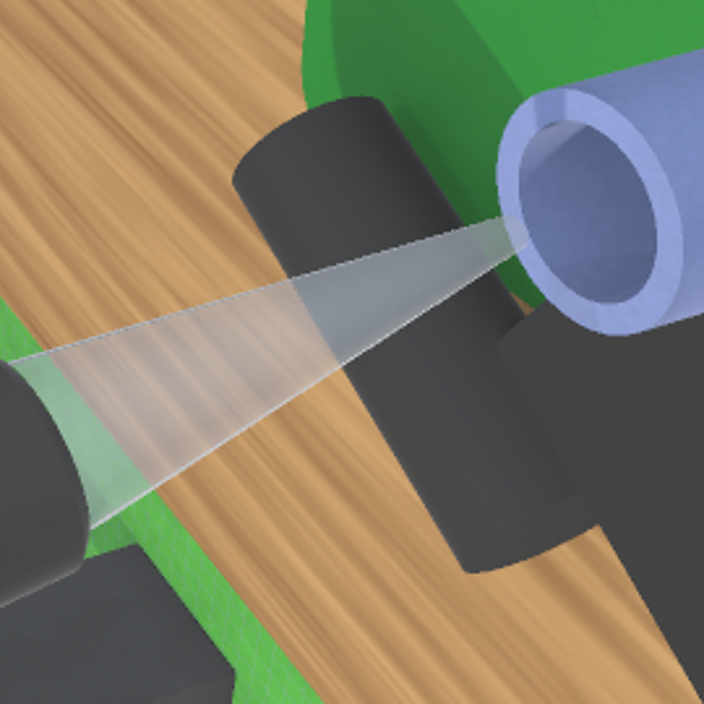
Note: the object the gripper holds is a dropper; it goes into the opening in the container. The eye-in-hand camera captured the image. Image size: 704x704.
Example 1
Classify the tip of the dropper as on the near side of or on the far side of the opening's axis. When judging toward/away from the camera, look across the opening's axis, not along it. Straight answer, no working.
Far side

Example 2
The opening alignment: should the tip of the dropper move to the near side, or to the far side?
Near side

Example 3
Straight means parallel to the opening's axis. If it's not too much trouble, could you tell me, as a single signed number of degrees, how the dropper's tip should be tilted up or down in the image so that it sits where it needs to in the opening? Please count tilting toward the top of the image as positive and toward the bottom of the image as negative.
-8°

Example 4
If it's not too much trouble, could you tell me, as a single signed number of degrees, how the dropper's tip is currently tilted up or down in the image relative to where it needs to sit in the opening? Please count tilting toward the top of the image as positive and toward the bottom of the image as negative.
+8°

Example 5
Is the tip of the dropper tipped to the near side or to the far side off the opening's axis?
Near side
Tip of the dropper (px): (515,231)
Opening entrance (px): (584,212)
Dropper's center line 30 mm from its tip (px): (113,415)
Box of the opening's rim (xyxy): [518, 120, 656, 303]
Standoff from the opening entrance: 2.9 mm
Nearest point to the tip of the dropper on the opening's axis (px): (545,223)
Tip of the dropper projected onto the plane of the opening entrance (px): (553,220)
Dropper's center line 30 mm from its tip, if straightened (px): (98,350)
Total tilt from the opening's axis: 8 deg
